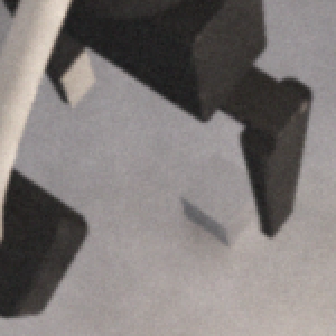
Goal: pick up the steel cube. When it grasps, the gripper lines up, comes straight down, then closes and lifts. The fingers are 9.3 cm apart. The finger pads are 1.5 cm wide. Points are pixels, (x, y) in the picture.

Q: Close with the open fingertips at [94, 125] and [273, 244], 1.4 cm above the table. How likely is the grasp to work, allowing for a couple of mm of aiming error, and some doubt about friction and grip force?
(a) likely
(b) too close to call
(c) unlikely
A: a
